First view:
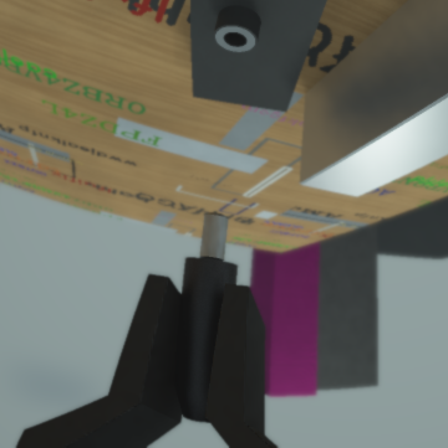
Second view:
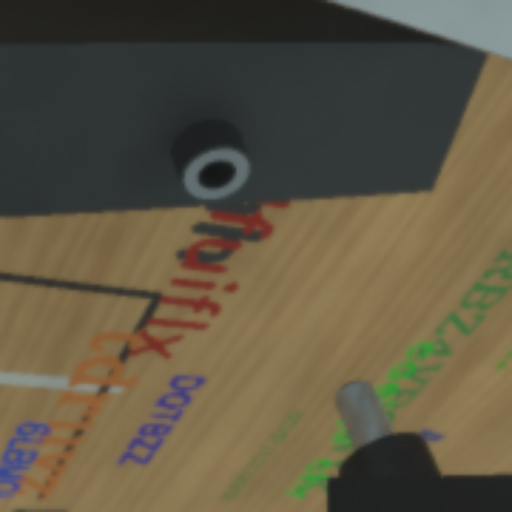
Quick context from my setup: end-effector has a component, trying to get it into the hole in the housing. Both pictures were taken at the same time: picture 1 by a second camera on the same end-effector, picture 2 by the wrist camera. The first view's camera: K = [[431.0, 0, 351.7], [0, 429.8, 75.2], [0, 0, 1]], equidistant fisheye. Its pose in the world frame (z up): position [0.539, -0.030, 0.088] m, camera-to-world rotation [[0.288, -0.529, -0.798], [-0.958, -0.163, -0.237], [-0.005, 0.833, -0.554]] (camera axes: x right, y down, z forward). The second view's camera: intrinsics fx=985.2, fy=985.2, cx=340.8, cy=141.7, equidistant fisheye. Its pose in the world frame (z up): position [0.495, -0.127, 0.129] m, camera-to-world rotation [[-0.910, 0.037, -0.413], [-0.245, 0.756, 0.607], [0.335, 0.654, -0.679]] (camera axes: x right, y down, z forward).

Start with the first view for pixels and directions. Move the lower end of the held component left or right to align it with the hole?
Left

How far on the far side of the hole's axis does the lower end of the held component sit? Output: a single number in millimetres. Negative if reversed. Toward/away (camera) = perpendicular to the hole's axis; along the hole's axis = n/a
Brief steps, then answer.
The first view: tip at [216, 214], hole at [235, 39]
The second view: tip at [351, 388], hole at [216, 174]
Let g be the gap along the axis, d the offset away from the first view's camera, and s the offset to the right in the first view
s ≈ 2.4 mm
In the first view it looks 39.0 mm out along the axis: 0.8 g + 0.6 d - 0.01 s = 39.0
In the second view it looks 6.5 mm across the axis (right is positive): 0.9 d + 0.44 s = 6.5
Solving: g = 44.2 mm, d = 6.0 mm
So: 6.0
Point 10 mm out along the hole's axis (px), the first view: [228, 71]
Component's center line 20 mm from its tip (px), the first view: [207, 302]
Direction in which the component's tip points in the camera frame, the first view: [0.01, -0.84, 0.55]
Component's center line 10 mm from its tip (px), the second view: [379, 451]
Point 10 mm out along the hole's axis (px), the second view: [233, 219]
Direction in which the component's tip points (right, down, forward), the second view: [-0.34, -0.65, 0.67]
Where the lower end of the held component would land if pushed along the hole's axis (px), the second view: [256, 162]
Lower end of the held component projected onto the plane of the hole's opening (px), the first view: [241, 54]
